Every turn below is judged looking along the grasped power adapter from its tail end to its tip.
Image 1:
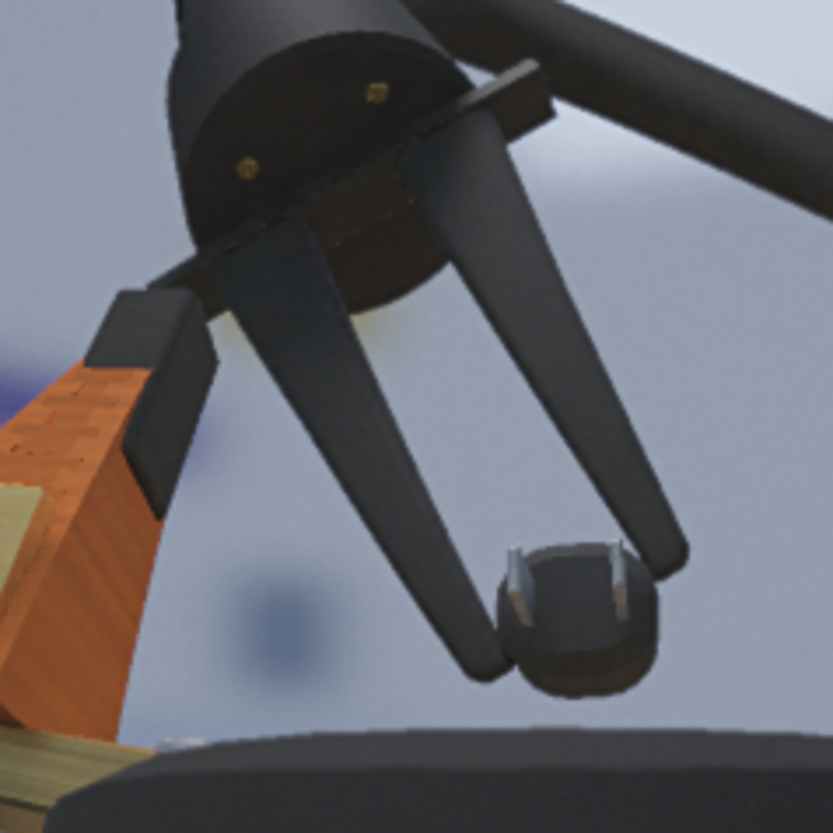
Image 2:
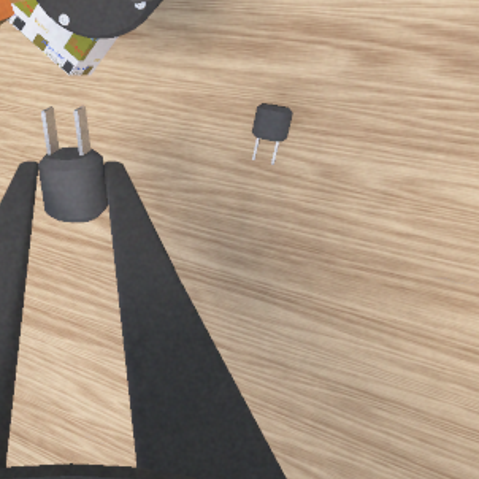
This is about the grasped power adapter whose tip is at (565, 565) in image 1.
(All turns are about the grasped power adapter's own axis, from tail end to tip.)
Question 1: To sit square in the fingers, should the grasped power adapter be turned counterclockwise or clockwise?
Clockwise

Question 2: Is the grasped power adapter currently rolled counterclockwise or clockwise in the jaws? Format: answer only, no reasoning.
Counterclockwise
